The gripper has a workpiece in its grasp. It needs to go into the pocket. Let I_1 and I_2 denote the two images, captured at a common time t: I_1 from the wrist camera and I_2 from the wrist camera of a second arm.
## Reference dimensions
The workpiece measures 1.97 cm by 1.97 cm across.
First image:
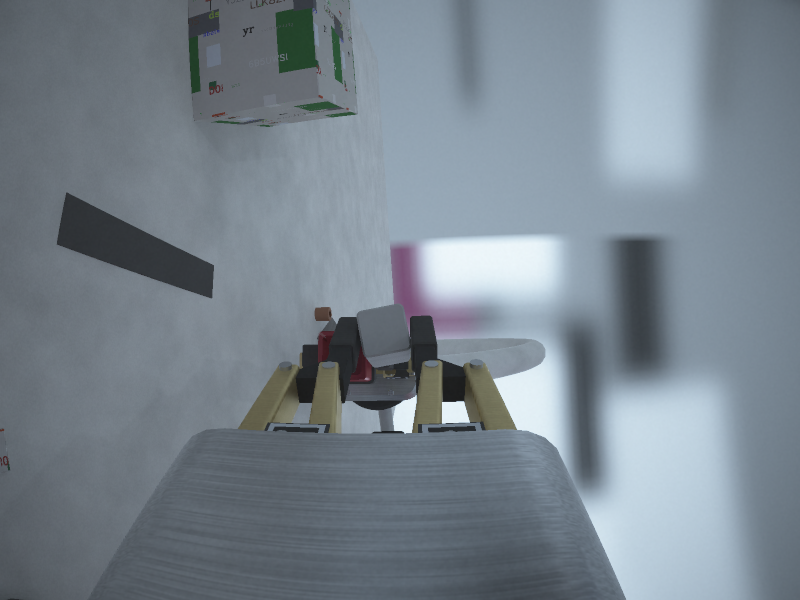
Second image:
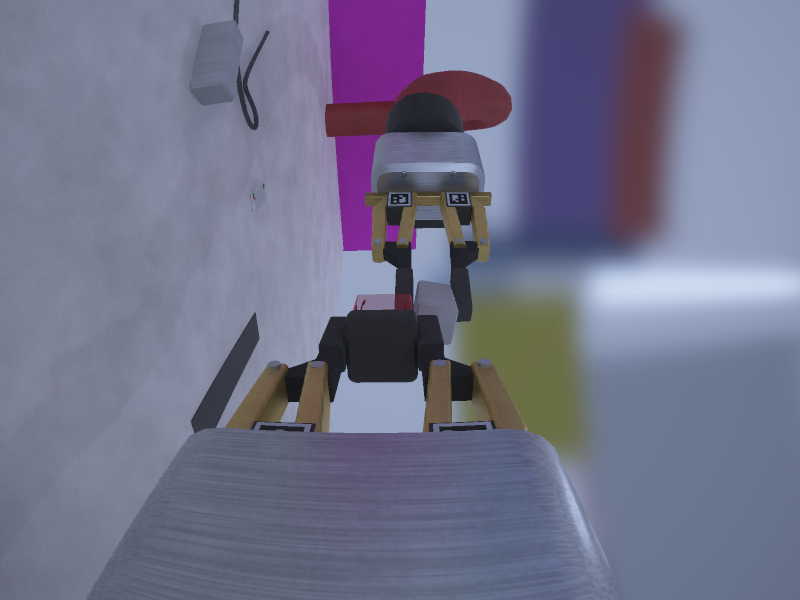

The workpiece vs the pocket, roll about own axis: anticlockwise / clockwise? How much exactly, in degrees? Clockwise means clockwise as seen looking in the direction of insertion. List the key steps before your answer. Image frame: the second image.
Across its leading end, its midline runs from (416, 321) to (453, 327)
Matched to the pocket, that would run from (416, 324) to (454, 324)
So it's rolled about 10° anticlockwise
Final answer: 10° anticlockwise
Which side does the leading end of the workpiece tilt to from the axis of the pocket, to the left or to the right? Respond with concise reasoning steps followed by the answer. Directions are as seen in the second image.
Leading end at (435, 324)
30 mm back along its center line: (432, 305)
If it were straight, that would be at (431, 303)
The difference has a component of 1.8 px to the right
At about 1.83 px/mm, that's 1.8 / 1.83 = 1.0 mm
Its tail end leans asin(1.0 / 30) = 2° that way, so its leading end points to the left
Final answer: Left
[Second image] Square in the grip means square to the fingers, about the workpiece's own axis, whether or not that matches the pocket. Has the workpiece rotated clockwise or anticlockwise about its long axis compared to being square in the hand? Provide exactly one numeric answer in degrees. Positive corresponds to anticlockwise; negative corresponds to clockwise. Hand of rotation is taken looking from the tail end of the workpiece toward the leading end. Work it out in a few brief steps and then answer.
Across its leading end, its midline runs from (416, 321) to (453, 327)
Square in the fingers, that would run from (416, 324) to (454, 324)
So it's rolled about 10° anticlockwise
Final answer: 10
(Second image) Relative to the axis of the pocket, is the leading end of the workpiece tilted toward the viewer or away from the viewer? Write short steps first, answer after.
Leading end at (435, 324)
30 mm back along its center line: (432, 305)
If it were straight, that would be at (431, 303)
The difference has a component of 1.6 px away from the viewer
At about 1.73 px/mm, that's 1.6 / 1.73 = 0.9 mm
Its tail end leans asin(0.9 / 30) = 2° that way, so its leading end points toward the viewer
Final answer: Toward
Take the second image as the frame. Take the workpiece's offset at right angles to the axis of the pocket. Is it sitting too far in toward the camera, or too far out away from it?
Too far out away from it
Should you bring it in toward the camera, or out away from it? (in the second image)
In toward the camera
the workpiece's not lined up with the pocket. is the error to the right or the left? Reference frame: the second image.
to the right
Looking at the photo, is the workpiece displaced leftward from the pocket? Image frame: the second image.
No
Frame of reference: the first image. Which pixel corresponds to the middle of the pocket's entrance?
(341, 355)
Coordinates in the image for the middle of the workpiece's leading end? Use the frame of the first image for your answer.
(387, 345)
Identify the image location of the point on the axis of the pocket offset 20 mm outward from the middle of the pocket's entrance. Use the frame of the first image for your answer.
(333, 351)
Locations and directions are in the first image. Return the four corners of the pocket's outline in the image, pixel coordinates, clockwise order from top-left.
(322, 335), (361, 334), (361, 375), (322, 375)
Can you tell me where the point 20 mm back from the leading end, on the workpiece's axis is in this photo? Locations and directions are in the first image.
(386, 339)
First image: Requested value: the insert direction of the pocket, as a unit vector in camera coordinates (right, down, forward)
[0.05, 0.22, 0.97]
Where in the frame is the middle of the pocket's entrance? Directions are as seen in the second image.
(384, 319)
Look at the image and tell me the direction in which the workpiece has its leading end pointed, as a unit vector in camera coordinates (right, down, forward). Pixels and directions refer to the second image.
[-0.04, 0.29, -0.96]
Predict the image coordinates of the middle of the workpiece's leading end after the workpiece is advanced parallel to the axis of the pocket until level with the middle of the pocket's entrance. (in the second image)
(435, 326)
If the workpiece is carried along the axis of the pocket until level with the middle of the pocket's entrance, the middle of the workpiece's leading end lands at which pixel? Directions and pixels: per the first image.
(388, 346)
